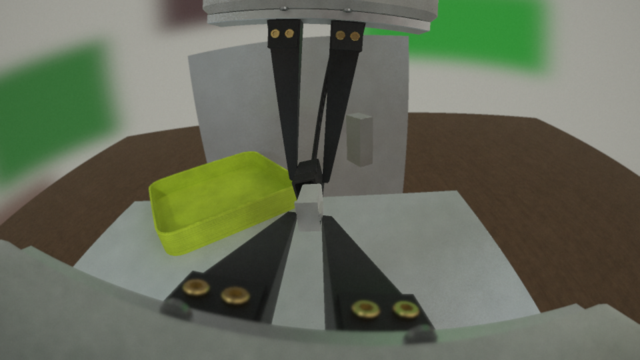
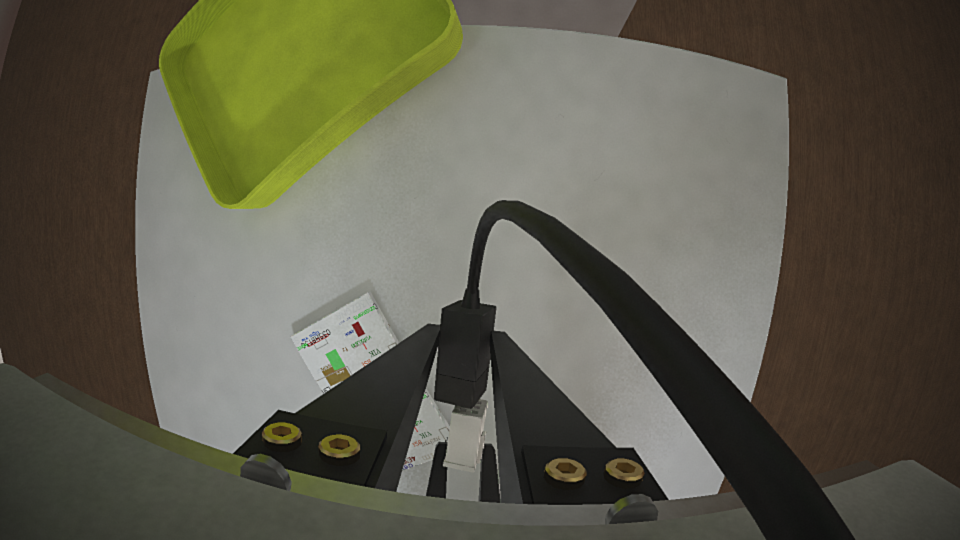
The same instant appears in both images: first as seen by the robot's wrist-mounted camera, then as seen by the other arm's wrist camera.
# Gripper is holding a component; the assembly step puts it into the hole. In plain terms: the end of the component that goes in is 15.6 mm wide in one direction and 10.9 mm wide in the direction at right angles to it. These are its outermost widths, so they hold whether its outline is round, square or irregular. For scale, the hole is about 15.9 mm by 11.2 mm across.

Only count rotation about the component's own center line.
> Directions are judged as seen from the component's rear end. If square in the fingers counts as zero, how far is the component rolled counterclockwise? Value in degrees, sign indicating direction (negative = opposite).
+12
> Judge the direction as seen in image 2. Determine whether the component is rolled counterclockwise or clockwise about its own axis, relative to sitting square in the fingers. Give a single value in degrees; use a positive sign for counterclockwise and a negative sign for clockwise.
-12
